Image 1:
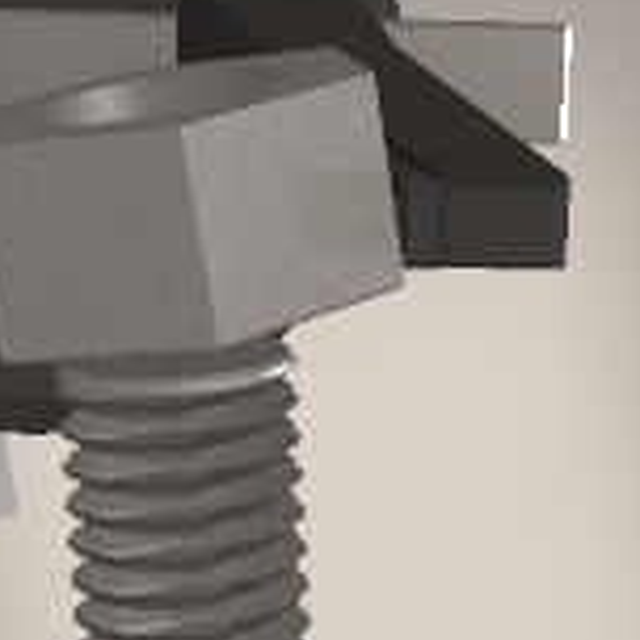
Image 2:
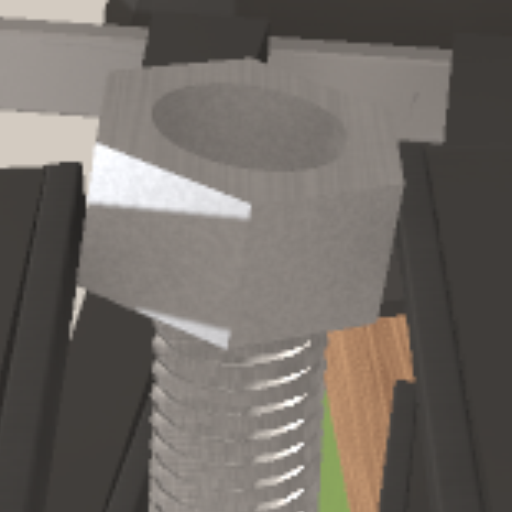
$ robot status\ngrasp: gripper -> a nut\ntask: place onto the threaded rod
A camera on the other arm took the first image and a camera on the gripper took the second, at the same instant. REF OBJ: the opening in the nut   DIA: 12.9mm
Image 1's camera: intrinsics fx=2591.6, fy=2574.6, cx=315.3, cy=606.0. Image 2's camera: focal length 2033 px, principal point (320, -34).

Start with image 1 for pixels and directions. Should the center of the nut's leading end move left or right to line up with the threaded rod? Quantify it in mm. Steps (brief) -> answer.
Leading end at (192, 303), threaded rod at (175, 353)
Gap along the axis ≈ 2.2 mm
Pushed straight on, it lands at (194, 348)
Its miss has a component of 19.9 px right
Scale that way ≈ 20.6 px/mm
Offset = 19.9 / 20.6 = 1.0 mm
=> 1.0 mm left
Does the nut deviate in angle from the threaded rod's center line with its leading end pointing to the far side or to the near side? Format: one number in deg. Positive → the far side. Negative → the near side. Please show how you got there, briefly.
Leading end at (192, 303)
10 mm back along its center line: (155, 99)
If it were straight, that would be at (179, 96)
The difference has a component of 0.6 px to the near side
At about 2.46 px/mm, that's 0.6 / 2.46 = 0.2 mm
Its rear end leans asin(0.2 / 10) = 1° that way, so its leading end points to the far side
=> 1
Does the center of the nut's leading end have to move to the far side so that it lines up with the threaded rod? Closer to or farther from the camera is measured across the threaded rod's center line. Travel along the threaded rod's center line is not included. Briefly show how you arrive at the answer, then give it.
Image 1: leading end at (192, 303), threaded rod at (175, 353)
Image 2: leading end at (227, 264), threaded rod at (242, 289)
Let g be the gap along the axis, d the offset away from image 1's camera, and s the offset to the right in image 1
s ≈ 1.0 mm
In image 1 it looks 2.4 mm out along the axis: 0.98 g + 0.21 d = 2.4
In image 2 it looks 1.6 mm out along the axis: 0.87 g - 0.5 d + 0.04 s = 1.6
Solving: g = 2.3 mm, d = 0.8 mm
=> No
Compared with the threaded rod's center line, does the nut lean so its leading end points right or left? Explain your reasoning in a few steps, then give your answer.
Leading end at (192, 303)
10 mm back along its center line: (155, 99)
If it were straight, that would be at (179, 96)
The difference has a component of 24.0 px left
At about 21.18 px/mm, that's 24.0 / 21.18 = 1.1 mm
Its rear end leans asin(1.1 / 10) = 6° that way, so its leading end points right
=> Right
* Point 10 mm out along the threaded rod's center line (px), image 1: (161, 147)
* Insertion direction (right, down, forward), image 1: [0.05, 0.95, 0.31]
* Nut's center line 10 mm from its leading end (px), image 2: (250, 128)
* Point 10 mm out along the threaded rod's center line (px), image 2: (247, 154)
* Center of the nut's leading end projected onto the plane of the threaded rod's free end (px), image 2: (226, 294)
